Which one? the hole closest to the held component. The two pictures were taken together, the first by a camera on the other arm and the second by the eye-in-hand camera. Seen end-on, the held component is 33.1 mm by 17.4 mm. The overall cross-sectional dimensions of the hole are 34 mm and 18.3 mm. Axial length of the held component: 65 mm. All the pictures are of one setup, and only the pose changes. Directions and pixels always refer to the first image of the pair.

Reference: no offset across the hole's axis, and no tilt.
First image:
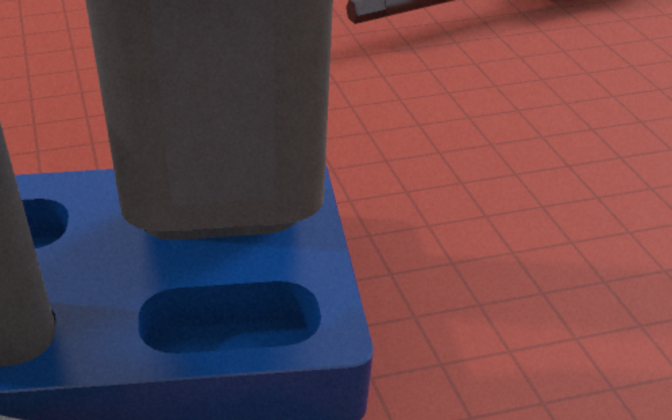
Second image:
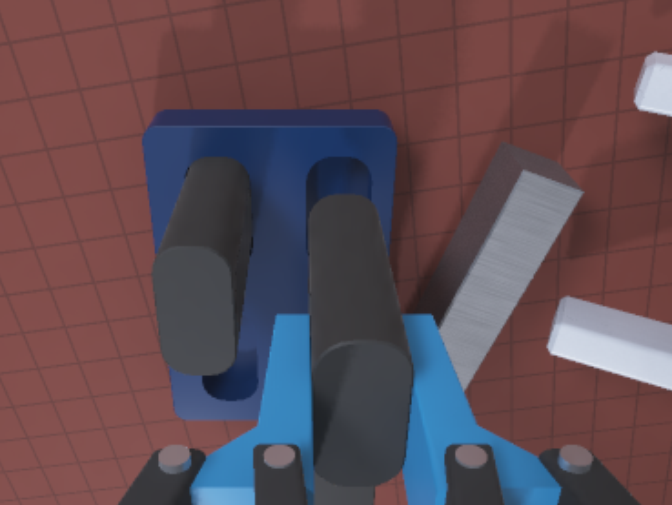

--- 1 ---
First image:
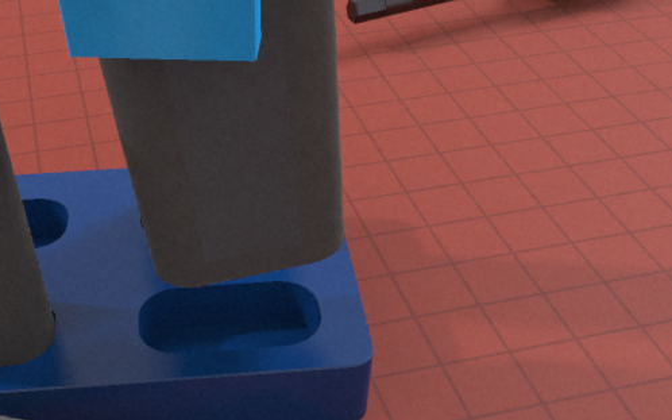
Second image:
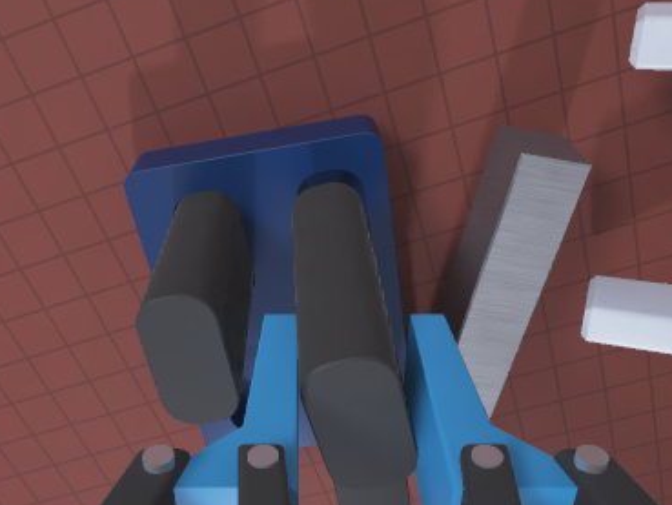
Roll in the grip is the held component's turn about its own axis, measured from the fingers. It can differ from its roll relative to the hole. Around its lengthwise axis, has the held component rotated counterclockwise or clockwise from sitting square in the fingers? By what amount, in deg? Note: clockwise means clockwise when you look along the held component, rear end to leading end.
counterclockwise, 15 degrees

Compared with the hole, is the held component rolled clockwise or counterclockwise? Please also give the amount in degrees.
counterclockwise, 5 degrees

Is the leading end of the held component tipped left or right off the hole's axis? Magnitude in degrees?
right, 5 degrees

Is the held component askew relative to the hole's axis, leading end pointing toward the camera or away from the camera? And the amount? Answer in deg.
away, 1 degree
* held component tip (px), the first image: [247, 244]
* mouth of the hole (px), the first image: [229, 315]
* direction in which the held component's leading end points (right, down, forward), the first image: [0.11, 0.65, 0.75]

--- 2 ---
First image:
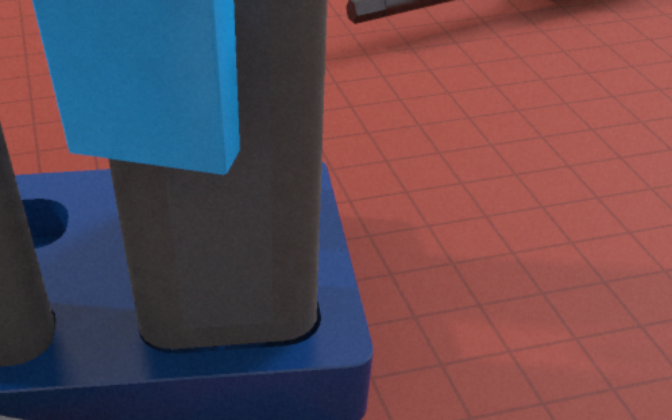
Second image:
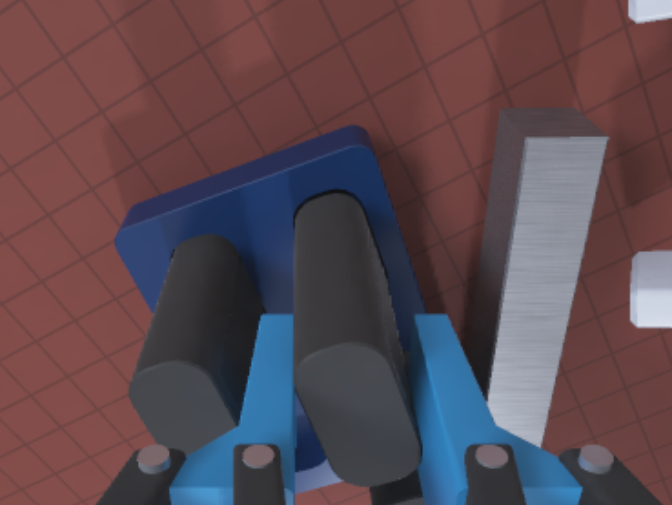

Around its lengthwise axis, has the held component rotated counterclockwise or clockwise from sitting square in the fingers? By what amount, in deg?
counterclockwise, 21 degrees

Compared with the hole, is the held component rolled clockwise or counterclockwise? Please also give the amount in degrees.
0 degrees

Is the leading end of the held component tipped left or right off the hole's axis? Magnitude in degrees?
0 degrees

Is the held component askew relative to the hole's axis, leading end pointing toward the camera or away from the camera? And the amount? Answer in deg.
0 degrees
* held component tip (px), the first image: [227, 314]
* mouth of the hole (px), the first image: [229, 315]
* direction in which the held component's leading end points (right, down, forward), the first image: [0.03, 0.67, 0.74]

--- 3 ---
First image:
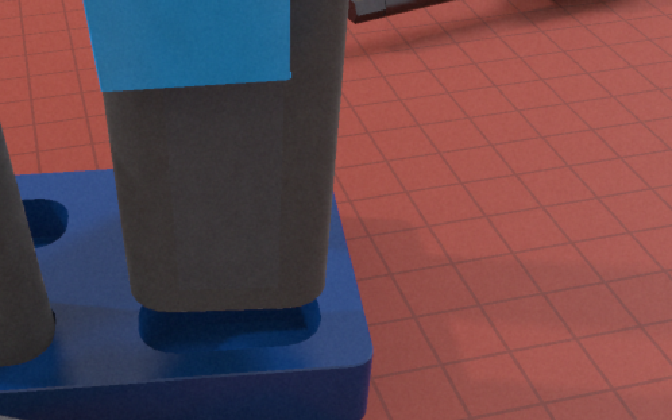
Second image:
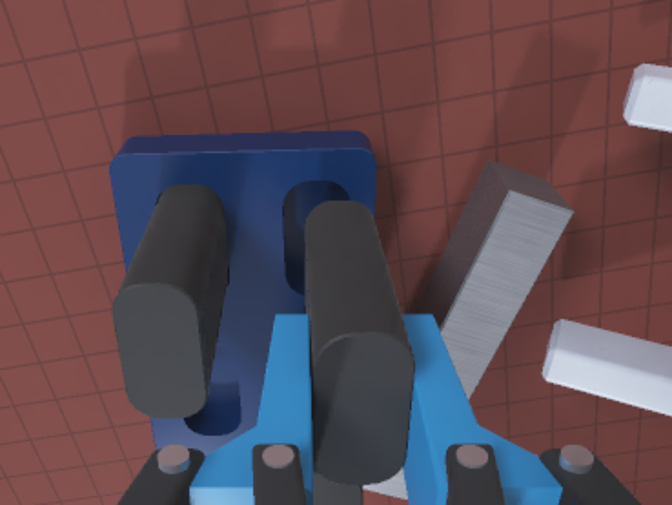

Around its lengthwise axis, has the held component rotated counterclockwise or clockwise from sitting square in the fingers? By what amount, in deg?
0 degrees

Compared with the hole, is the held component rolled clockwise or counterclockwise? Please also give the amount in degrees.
clockwise, 1 degree

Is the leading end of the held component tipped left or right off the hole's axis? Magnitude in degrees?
left, 1 degree

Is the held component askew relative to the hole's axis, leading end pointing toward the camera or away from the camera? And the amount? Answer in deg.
away, 1 degree
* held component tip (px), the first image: [227, 277]
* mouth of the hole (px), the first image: [229, 315]
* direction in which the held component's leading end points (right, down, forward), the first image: [-0.01, 0.66, 0.75]

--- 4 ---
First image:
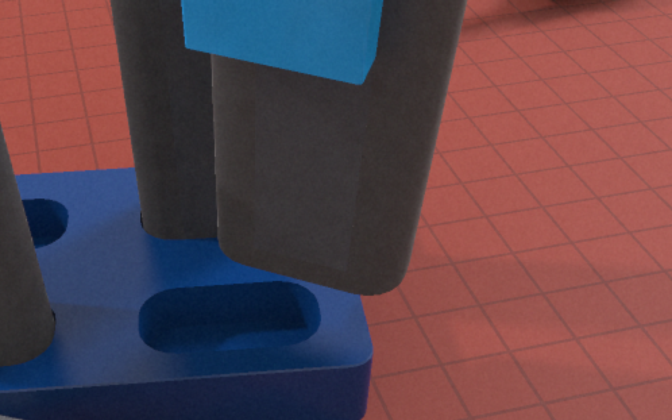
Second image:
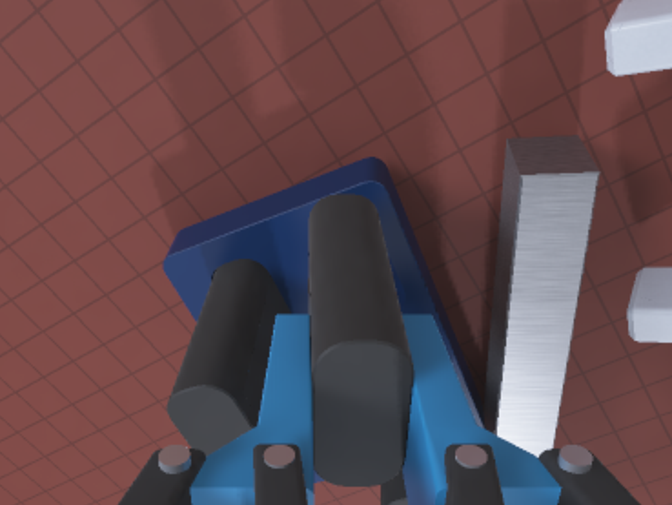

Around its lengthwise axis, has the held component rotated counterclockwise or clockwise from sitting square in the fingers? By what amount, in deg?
0 degrees

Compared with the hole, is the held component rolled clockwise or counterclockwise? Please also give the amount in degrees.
clockwise, 24 degrees

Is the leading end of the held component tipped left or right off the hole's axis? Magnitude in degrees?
left, 2 degrees

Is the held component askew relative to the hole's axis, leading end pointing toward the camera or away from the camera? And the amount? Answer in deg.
away, 6 degrees
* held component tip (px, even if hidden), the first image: [313, 247]
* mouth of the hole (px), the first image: [229, 315]
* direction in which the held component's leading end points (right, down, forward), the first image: [-0.01, 0.59, 0.81]

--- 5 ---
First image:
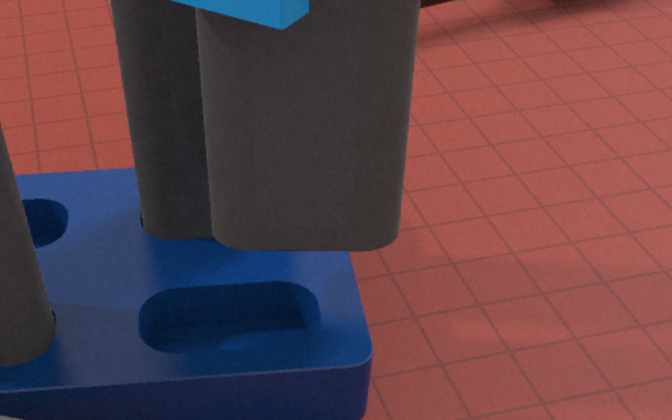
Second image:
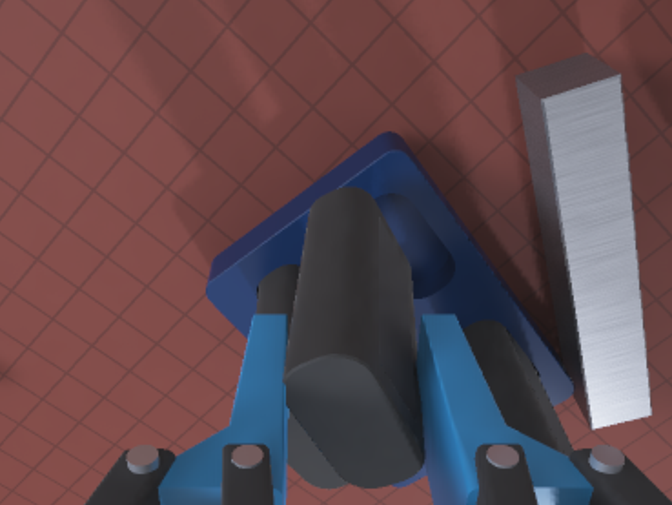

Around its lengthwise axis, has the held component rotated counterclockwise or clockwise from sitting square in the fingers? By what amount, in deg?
counterclockwise, 30 degrees

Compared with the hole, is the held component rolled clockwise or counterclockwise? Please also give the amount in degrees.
clockwise, 9 degrees

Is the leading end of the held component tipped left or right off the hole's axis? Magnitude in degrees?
right, 1 degree

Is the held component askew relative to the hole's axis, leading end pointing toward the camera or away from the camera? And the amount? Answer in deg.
toward, 6 degrees
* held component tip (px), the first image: [305, 226]
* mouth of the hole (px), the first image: [229, 315]
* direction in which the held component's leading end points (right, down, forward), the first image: [0.03, 0.75, 0.66]
